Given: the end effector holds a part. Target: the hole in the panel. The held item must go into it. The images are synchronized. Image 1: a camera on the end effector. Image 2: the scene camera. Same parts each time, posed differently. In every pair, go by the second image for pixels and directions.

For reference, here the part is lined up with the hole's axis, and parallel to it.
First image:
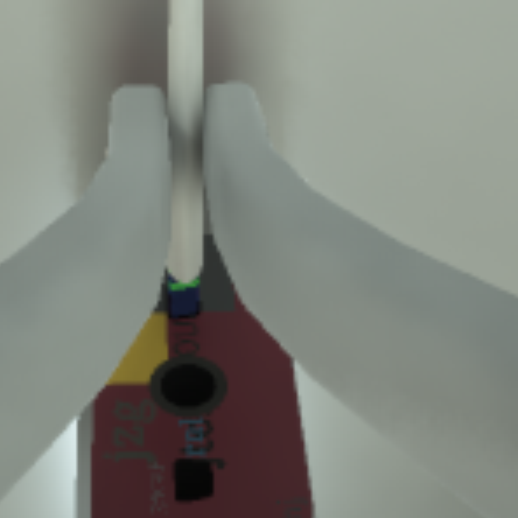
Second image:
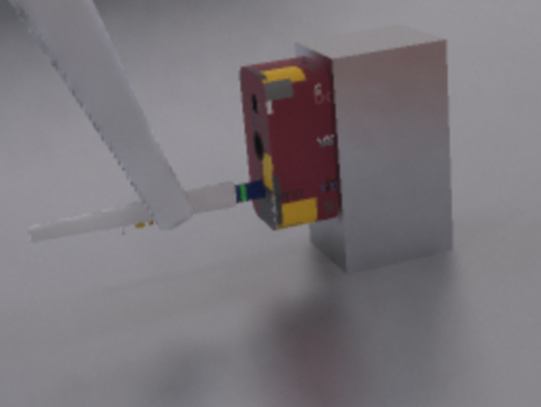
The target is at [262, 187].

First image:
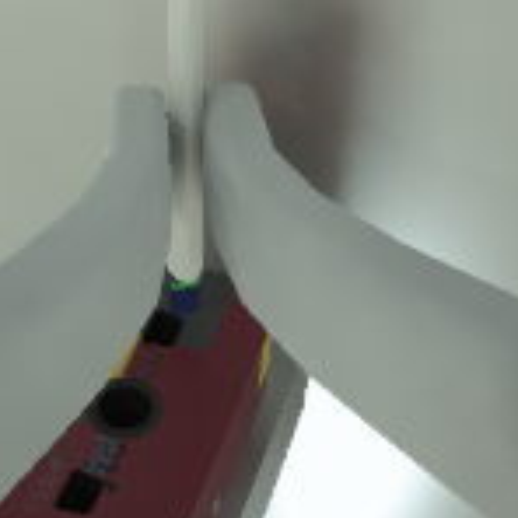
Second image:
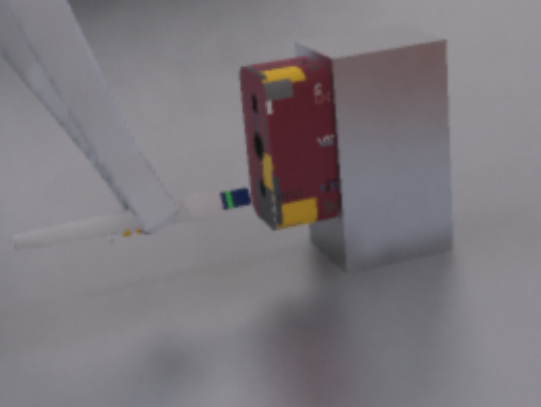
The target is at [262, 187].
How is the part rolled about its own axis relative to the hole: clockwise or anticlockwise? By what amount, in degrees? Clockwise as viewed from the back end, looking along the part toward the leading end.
26 degrees anticlockwise
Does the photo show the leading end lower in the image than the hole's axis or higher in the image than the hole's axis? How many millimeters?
1.6 mm lower

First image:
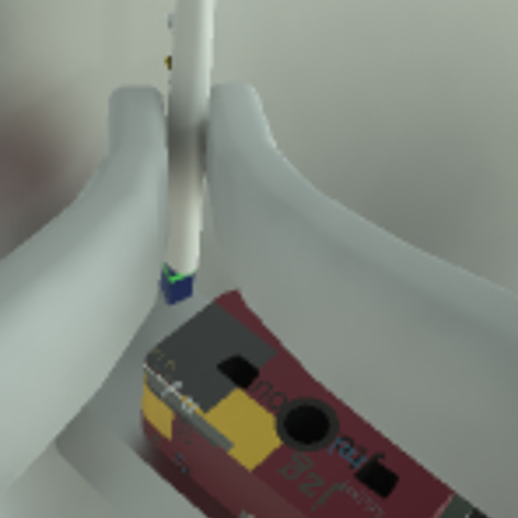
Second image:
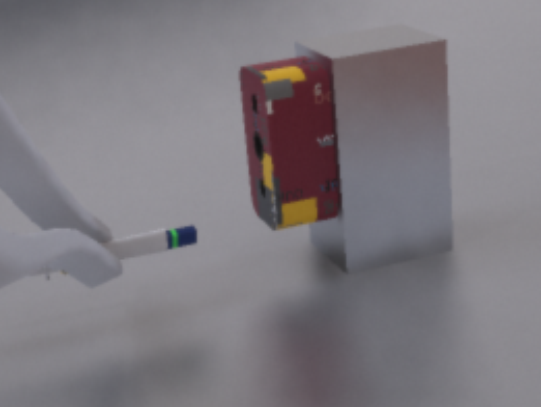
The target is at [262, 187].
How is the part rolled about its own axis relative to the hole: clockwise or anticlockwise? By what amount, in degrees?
26 degrees clockwise
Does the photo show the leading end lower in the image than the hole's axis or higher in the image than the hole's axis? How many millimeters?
8.6 mm lower

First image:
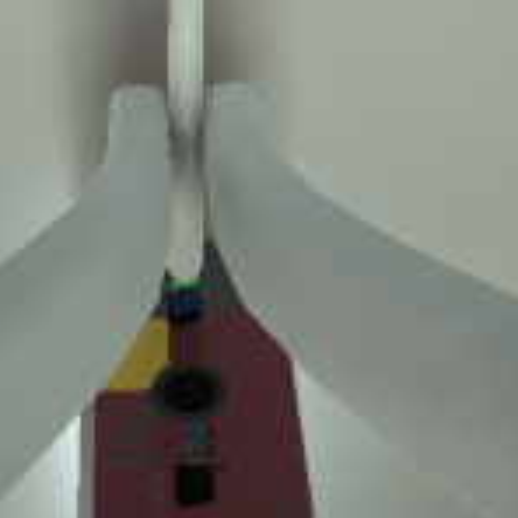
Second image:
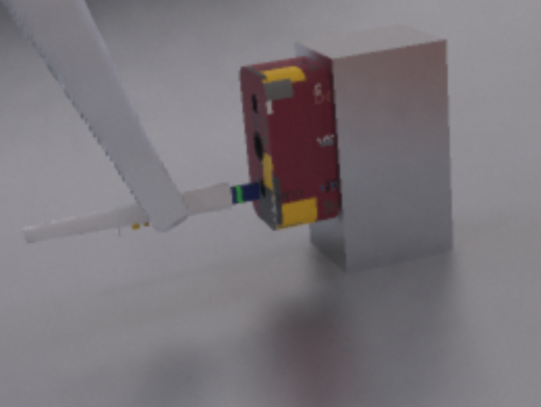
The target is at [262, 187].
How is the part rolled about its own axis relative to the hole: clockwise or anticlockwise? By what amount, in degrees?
0 degrees
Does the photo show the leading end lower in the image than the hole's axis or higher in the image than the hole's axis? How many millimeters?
0.2 mm lower

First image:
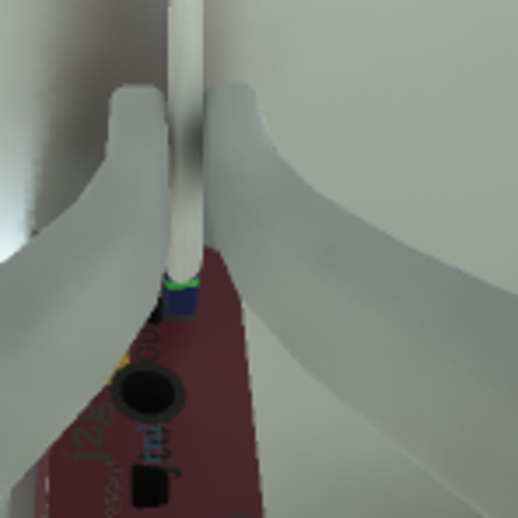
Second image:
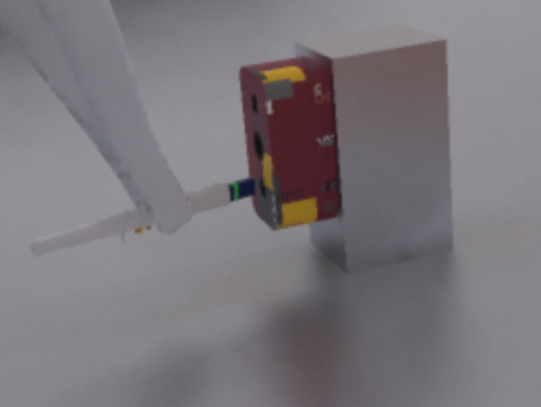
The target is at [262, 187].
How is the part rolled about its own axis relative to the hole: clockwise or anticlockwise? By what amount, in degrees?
9 degrees clockwise
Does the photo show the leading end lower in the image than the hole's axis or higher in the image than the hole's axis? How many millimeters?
1.3 mm higher
